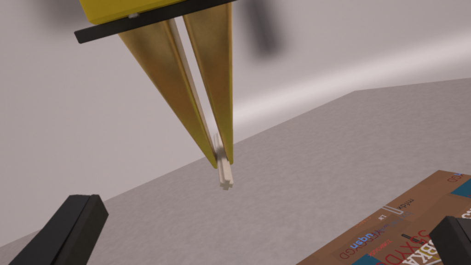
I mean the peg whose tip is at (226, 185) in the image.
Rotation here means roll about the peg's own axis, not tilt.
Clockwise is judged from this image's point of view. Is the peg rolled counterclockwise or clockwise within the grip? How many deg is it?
clockwise, 26°
